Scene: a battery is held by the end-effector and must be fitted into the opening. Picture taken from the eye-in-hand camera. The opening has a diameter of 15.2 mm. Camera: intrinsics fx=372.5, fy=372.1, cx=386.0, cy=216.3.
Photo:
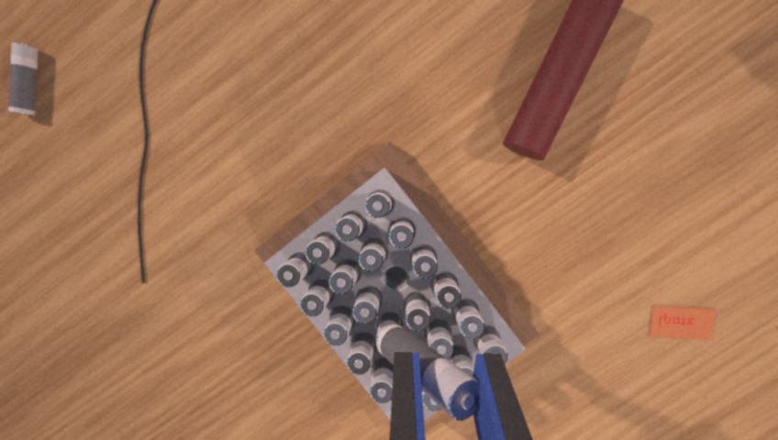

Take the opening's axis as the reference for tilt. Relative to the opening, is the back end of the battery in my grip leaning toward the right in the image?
Yes

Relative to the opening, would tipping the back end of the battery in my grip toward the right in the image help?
No

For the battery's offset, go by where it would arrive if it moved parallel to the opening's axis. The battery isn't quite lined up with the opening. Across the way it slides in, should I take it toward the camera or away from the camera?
toward

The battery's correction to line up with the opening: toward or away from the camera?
Toward
